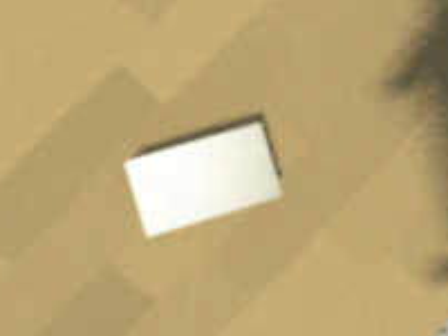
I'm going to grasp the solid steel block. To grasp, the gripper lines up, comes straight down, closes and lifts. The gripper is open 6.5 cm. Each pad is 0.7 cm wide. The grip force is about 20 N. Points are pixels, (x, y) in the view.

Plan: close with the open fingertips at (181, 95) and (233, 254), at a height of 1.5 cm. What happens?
It's held firmly, and lifts cleanly.
